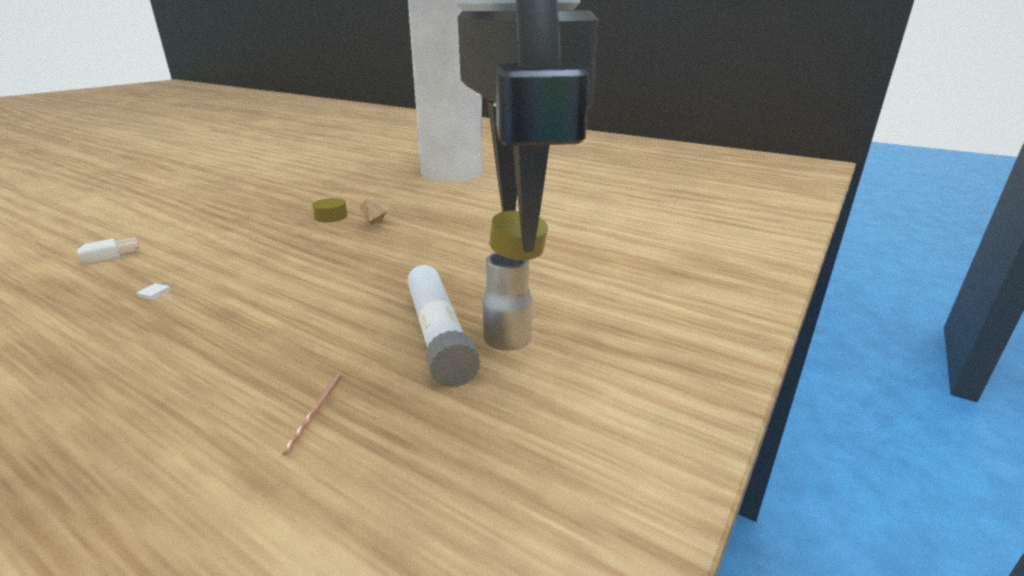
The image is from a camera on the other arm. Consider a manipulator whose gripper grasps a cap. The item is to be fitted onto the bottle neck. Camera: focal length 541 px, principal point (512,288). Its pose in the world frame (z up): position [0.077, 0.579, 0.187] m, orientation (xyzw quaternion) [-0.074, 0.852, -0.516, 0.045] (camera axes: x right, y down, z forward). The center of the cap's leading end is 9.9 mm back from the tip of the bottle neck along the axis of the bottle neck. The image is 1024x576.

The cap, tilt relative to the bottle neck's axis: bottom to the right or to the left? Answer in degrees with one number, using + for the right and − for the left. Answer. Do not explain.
-8
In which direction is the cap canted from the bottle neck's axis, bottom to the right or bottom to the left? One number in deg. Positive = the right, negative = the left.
-8
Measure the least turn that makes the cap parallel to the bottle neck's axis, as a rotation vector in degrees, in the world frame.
[5, 9, 0]
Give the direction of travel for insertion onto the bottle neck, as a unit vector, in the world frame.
[0.00, 0.00, -1.00]
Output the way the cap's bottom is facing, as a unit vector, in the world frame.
[0.15, -0.09, -0.98]
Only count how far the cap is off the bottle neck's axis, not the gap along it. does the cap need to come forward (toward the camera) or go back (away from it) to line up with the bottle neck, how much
back, 4 mm
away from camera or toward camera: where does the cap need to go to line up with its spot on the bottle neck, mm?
away from camera, 4 mm
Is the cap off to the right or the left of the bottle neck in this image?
The right
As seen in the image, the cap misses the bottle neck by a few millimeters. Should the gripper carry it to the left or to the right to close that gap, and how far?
To the left, 5 mm
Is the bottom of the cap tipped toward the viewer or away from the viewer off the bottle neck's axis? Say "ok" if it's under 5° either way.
away
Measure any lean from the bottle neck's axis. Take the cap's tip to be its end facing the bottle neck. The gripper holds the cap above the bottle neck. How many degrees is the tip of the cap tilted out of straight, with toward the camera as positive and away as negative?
-6°
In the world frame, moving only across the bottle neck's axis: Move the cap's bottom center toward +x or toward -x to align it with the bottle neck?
+x
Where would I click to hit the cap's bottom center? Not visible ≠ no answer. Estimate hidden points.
(516,245)
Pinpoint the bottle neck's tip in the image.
(507,258)
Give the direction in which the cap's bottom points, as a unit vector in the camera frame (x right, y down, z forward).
[-0.13, 0.82, 0.55]
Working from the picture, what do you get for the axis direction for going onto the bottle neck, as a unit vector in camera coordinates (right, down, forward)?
[0.00, 0.89, 0.46]
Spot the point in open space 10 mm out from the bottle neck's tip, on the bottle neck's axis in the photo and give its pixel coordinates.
(507,243)
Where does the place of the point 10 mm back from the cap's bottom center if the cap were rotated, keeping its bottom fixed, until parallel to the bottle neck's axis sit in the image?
(516,229)
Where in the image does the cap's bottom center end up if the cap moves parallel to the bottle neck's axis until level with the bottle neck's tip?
(516,261)
